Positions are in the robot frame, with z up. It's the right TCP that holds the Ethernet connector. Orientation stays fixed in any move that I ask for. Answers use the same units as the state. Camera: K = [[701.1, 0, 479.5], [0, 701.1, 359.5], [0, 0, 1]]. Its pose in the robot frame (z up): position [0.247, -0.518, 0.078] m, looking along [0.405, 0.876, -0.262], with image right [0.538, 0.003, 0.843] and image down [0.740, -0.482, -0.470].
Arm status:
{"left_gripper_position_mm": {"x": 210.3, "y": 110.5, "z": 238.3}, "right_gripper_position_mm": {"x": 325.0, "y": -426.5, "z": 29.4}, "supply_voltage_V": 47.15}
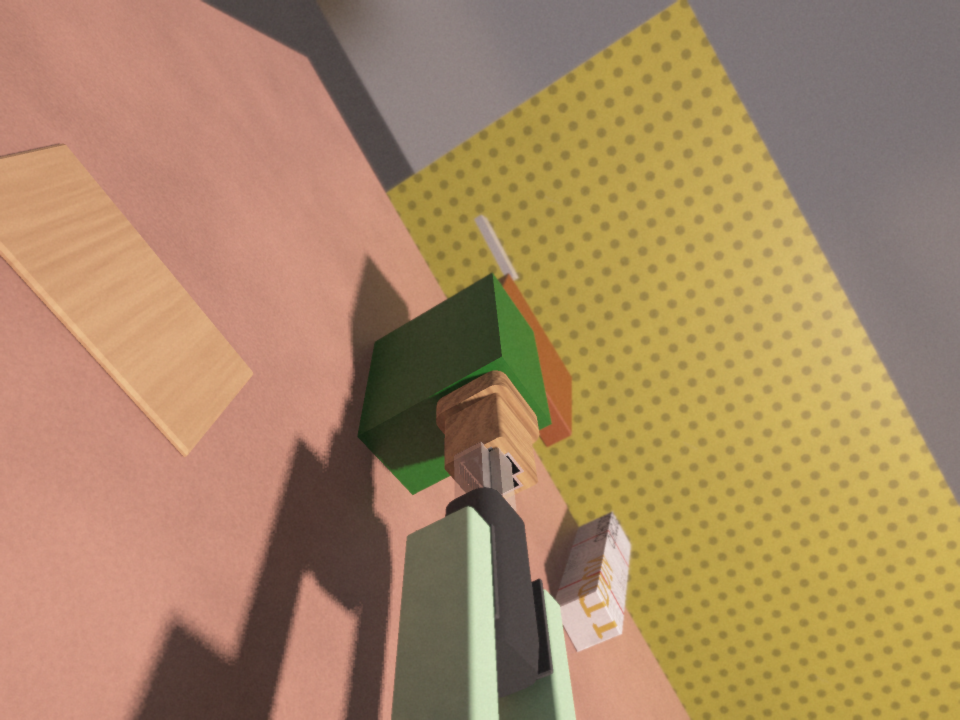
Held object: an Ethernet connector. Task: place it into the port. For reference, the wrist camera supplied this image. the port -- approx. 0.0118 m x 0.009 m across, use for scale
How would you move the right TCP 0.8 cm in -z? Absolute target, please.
{"x": 325.0, "y": -426.5, "z": 21.4}
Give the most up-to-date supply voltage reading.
47.15 V
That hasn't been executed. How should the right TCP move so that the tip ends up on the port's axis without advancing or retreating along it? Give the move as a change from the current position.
{"x": 3.3, "y": 0.2, "z": 0.2}
